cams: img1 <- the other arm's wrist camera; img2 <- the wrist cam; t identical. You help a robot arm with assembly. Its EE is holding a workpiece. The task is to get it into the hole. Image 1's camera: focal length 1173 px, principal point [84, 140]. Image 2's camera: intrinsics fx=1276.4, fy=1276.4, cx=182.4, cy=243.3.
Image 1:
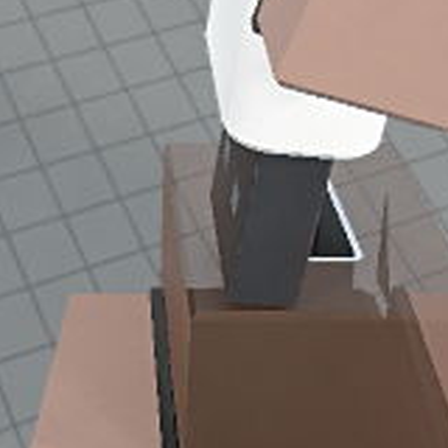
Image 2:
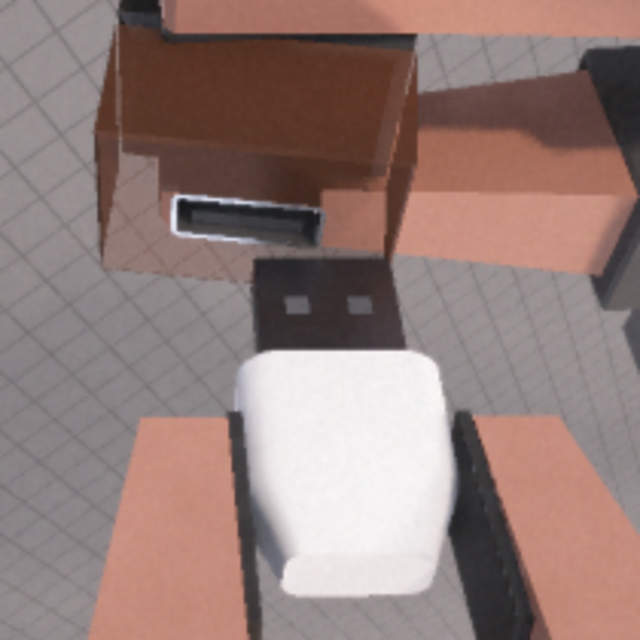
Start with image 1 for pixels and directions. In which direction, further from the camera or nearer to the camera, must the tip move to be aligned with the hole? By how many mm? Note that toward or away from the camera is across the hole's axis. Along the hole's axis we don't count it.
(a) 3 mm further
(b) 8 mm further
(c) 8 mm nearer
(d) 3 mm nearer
b
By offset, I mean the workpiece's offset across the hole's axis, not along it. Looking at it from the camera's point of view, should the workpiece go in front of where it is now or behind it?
behind
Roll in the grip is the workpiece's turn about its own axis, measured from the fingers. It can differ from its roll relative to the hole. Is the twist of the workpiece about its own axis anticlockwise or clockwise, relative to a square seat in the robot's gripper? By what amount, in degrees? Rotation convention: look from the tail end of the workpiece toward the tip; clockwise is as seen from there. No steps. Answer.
0.0°
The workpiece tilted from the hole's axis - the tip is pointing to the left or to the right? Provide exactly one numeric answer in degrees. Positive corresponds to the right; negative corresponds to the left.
-7.0
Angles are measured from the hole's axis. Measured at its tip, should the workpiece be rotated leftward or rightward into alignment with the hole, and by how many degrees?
Rightward, 7.0°
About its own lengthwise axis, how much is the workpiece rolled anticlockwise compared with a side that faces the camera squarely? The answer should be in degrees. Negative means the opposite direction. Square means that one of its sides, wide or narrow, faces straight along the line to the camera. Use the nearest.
+13.7
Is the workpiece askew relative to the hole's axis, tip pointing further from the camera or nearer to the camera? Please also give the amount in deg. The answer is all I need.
further, 6.1°
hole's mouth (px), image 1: [305, 215]
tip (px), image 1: [250, 248]
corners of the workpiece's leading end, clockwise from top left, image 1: [208, 194], [272, 200], [297, 310], [225, 304]
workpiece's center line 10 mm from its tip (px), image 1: [278, 118]
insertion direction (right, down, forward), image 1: [0.00, 0.91, 0.41]
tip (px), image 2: [319, 273]
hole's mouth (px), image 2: [247, 221]
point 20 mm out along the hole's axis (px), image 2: [227, 425]
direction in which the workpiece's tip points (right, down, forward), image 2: [-0.02, -0.73, 0.69]
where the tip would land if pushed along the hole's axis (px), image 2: [319, 263]
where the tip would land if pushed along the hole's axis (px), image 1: [249, 262]
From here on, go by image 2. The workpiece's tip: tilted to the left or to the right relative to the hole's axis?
left
